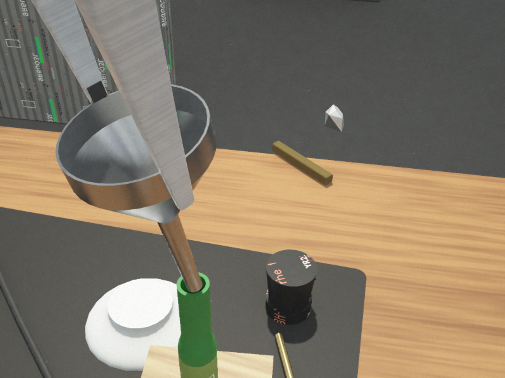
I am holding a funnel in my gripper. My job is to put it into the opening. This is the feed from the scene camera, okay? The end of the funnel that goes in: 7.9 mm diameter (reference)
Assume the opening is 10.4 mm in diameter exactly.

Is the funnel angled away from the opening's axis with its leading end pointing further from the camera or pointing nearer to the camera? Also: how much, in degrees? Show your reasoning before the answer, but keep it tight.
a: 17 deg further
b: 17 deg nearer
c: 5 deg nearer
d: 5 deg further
If it were straight, the funnel would be seen about 43° from end-on
It's seen about 38° from end-on
Its upper end leans 43 - 38 = 5° nearer to the camera, so its leading end points further from the camera
Final answer: d
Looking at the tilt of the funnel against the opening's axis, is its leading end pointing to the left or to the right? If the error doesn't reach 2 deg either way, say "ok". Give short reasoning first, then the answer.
Leading end at x=194, y=285
50 mm back along its center line: x=160, y=200
If it were straight, that would be at x=188, y=187
The difference has a component of 28.0 px to the left
At about 2.94 px/mm, that's 28.0 / 2.94 = 9.5 mm
Its upper end leans asin(9.5 / 50) = 11° that way, so its leading end points to the right
Final answer: Right
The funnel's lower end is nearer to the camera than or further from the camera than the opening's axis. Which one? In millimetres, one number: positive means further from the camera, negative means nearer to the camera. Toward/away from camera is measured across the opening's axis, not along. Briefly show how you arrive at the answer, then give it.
Leading end at x=194, y=285, opening at x=193, y=283
Gap along the axis ≈ 3.1 mm
Pushed straight in, it lands at x=195, y=290
Its miss has a component of 7.1 px nearer to the camera
Scale that way ≈ 1.83 px/mm
Offset = 7.1 / 1.83 = 3.9 mm
Final answer: -3.9
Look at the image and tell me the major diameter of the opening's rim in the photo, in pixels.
25 px
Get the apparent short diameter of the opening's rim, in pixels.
19 px
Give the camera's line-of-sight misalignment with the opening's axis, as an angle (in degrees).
43 deg
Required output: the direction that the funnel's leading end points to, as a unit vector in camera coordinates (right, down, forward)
[0.16, 0.70, 0.70]
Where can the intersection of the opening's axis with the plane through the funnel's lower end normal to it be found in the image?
x=192, y=278
